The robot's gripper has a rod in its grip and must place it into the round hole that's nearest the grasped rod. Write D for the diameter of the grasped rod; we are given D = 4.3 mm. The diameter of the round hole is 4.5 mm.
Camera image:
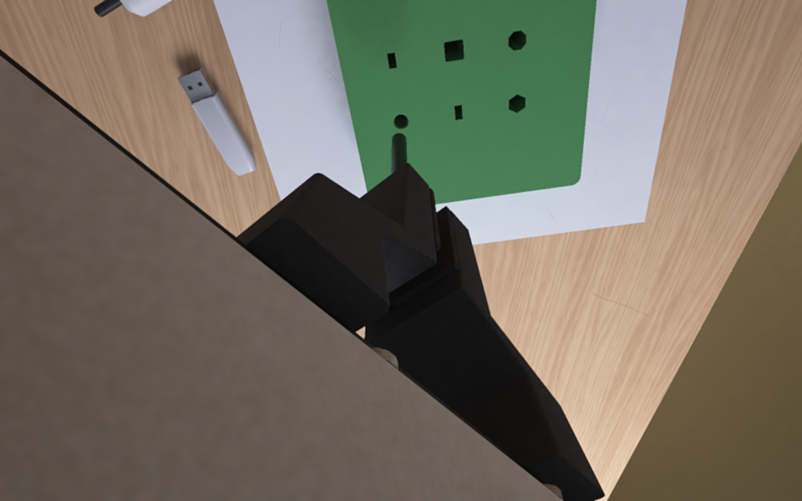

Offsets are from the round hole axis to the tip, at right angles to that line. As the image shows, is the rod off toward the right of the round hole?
No
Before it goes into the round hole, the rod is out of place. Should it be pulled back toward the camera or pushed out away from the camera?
Pushed out
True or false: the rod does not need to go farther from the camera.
False
